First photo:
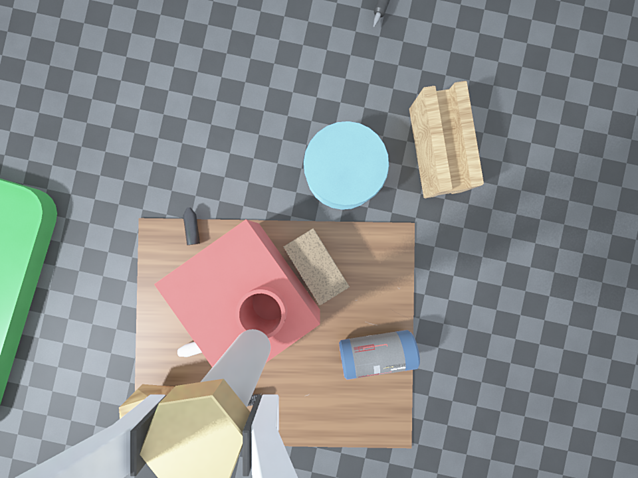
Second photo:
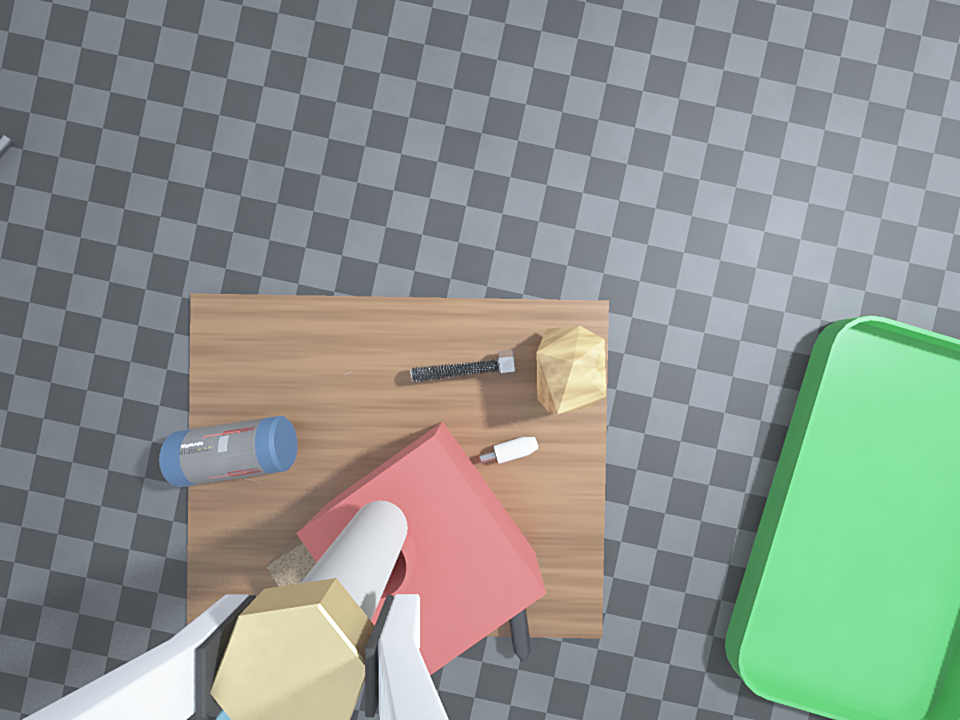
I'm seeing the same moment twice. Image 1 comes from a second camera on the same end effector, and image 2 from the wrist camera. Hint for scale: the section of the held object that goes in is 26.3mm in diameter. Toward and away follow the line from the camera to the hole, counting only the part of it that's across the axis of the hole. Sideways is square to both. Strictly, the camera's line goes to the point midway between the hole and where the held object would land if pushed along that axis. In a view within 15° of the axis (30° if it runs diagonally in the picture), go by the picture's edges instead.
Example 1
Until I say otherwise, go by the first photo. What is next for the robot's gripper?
Move the held object 4.2 mm right and 22.2 mm up in the image. Then guide it straight in.
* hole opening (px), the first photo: [260, 314]
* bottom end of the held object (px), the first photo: [252, 347]
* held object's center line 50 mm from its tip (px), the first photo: [230, 383]
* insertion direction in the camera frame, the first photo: [0.00, 0.01, 1.00]
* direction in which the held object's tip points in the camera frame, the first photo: [0.00, 0.00, 1.00]
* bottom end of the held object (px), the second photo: [379, 527]
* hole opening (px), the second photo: [374, 567]
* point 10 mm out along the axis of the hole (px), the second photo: [369, 578]
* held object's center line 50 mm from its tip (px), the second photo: [347, 583]
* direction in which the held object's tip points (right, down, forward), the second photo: [0.00, 0.00, 1.00]
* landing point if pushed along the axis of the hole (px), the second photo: [383, 522]
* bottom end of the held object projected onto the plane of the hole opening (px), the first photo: [254, 344]
